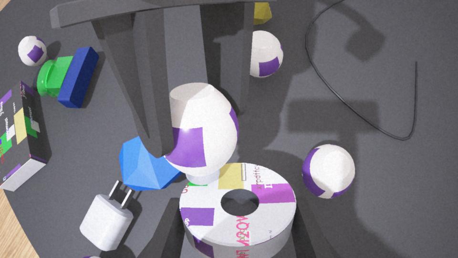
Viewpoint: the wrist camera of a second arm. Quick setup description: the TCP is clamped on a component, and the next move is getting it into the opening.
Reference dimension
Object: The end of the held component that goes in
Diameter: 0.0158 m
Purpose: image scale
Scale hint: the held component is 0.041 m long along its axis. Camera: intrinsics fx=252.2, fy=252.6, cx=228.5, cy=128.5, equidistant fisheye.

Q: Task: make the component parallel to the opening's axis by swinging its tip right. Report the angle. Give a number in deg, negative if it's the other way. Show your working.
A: Tip at [203, 173]
30 mm back along its center line: [195, 116]
If it were straight, that would be at [196, 114]
The difference has a component of 1.5 px left
At about 2.51 px/mm, that's 1.5 / 2.51 = 0.6 mm
Its tail end leans asin(0.6 / 30) = 1° that way, so its tip points right
Answer: -1

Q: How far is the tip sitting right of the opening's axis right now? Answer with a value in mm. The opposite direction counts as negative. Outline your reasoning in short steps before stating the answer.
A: Tip at [203, 173], opening at [239, 201]
Gap along the axis ≈ 2.9 mm
Pushed straight in, it lands at [203, 178]
Its miss has a component of 34.6 px left
Scale that way ≈ 2.27 px/mm
Offset = 34.6 / 2.27 = 15.2 mm
Answer: -15.2

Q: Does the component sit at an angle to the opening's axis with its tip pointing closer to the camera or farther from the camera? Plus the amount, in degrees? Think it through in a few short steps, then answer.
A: If it were straight, the component would be seen about 51° from end-on
It's seen about 49° from end-on
Its tail end leans 51 - 49 = 2° closer to the camera, so its tip points farther from the camera
Answer: 2° farther

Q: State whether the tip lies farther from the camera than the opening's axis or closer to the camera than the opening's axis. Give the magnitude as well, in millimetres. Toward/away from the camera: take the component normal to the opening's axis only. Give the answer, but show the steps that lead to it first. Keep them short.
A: Tip at [203, 173], opening at [239, 201]
Gap along the axis ≈ 2.9 mm
Pushed straight in, it lands at [203, 178]
Its miss has a component of 25.6 px farther from the camera
Scale that way ≈ 1.54 px/mm
Offset = 25.6 / 1.54 = 16.6 mm
Answer: 16.6 mm farther

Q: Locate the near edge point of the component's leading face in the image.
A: [203, 185]

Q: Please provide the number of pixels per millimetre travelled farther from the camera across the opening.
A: 1.7

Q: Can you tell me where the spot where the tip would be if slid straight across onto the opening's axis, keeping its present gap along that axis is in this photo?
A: [239, 197]

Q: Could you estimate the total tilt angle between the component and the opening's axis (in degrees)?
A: 3
